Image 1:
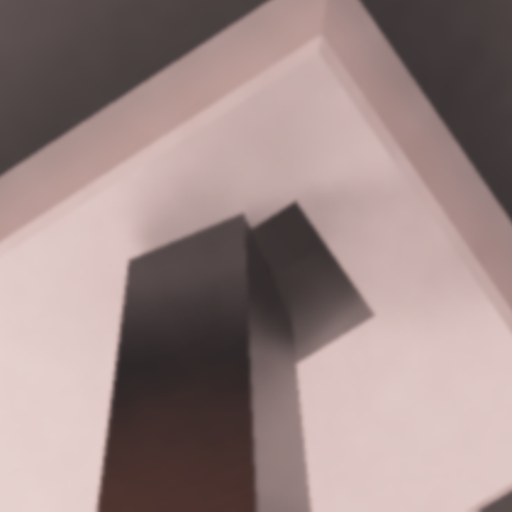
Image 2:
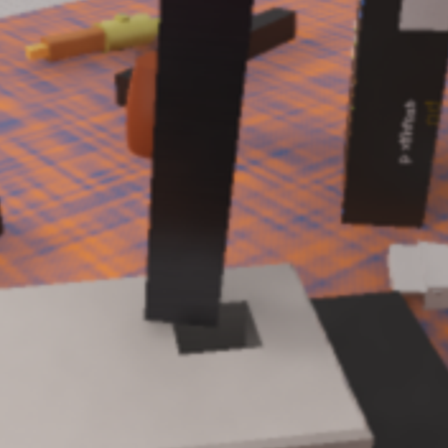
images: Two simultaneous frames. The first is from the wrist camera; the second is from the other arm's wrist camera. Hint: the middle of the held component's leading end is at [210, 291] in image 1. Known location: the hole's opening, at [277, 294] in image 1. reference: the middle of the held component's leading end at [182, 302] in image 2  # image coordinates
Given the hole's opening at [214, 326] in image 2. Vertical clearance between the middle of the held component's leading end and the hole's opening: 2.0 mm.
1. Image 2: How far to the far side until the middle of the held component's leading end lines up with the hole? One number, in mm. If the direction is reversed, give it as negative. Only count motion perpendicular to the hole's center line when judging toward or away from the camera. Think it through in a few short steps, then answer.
Image 2: leading end at [182, 302], hole at [214, 326]
Image 1: leading end at [210, 291], hole at [277, 294]
Let g be the gap along the axis, d the offset away from image 2's camera, and s the offset to the right in image 2
s ≈ -4.3 mm
In image 2 it looks 3.3 mm out along the axis: 0.82 g + 0.58 d + 0.01 s = 3.3
In image 1 it looks 0.6 mm out along the axis: 0.38 g - 0.77 d - 0.52 s = 0.6
Solving: g = 1.9 mm, d = 3.1 mm
Answer: -3.1
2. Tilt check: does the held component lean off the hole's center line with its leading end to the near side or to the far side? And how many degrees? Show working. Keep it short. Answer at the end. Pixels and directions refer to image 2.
If it were straight, the held component would be seen about 56° from end-on
It's seen about 54° from end-on
Its back end leans 56 - 54 = 2° to the near side, so its leading end points to the far side
Answer: far side, 2°
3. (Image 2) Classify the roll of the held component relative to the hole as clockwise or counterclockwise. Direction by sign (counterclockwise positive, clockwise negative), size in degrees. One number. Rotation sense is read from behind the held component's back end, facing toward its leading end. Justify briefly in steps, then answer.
Across its leading end, its midline runs from [147, 299] to [218, 306]
Matched to the hole, that would run from [147, 303] to [218, 301]
So it's rolled about 12° clockwise
Answer: -12
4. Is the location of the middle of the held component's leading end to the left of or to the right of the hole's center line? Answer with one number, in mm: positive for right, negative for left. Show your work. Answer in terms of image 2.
Leading end at [182, 302], hole at [214, 326]
Gap along the axis ≈ 2.0 mm
Pushed straight in, it lands at [183, 314]
Its miss has a component of 31.0 px left
Scale that way ≈ 7.2 px/mm
Offset = 31.0 / 7.2 = 4.3 mm
Answer: -4.3
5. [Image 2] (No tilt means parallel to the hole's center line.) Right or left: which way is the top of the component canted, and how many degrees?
Right, 5 degrees
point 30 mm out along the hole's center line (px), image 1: [250, 476]
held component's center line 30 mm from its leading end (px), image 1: [209, 473]
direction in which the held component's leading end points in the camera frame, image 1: [0.00, -0.11, 0.99]
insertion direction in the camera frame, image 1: [0.09, -0.11, 0.99]
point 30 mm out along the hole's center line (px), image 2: [215, 119]
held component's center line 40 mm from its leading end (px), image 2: [206, 12]
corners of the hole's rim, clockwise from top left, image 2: [168, 307], [246, 300], [263, 347], [178, 355]
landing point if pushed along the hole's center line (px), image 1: [212, 282]
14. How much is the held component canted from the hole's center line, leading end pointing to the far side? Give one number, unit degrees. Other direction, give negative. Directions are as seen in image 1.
+1
